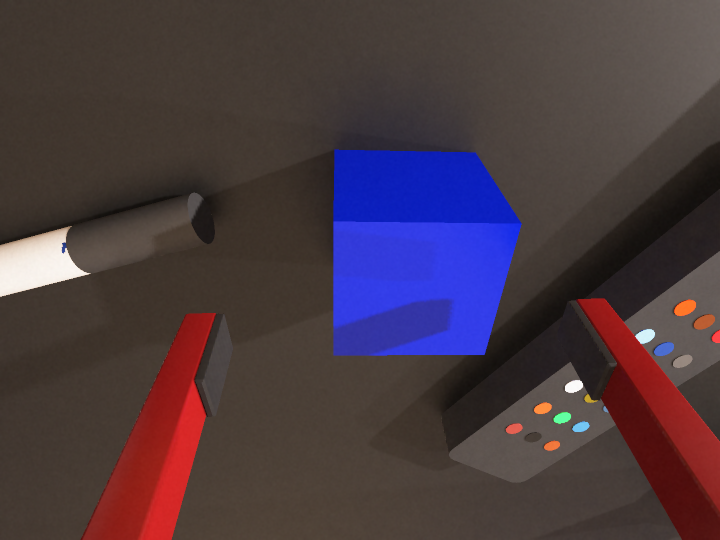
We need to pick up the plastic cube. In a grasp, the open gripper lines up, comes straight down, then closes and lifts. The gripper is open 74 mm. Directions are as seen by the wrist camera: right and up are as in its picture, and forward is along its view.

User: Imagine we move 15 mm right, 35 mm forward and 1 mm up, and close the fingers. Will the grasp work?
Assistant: Yes
